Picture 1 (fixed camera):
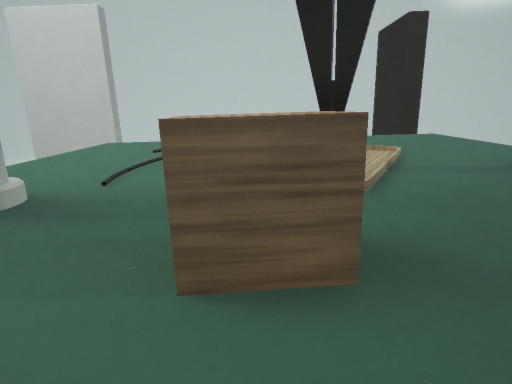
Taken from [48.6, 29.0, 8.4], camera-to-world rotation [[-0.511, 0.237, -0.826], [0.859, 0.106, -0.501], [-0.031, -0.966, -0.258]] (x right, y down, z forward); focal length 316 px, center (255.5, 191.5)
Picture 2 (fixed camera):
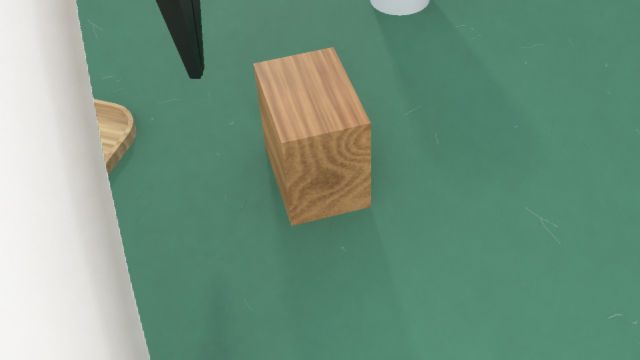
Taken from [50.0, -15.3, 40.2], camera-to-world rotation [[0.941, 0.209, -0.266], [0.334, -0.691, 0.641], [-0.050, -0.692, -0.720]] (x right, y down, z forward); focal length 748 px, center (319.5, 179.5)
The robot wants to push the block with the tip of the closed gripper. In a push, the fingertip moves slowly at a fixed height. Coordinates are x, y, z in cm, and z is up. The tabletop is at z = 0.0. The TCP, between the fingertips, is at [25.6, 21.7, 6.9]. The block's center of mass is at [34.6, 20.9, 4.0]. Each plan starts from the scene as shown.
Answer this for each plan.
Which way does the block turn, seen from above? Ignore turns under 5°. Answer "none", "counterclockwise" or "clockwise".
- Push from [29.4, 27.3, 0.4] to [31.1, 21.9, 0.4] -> counterclockwise
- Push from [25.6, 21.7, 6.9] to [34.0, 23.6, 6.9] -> clockwise
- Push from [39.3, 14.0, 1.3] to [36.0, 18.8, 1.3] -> none
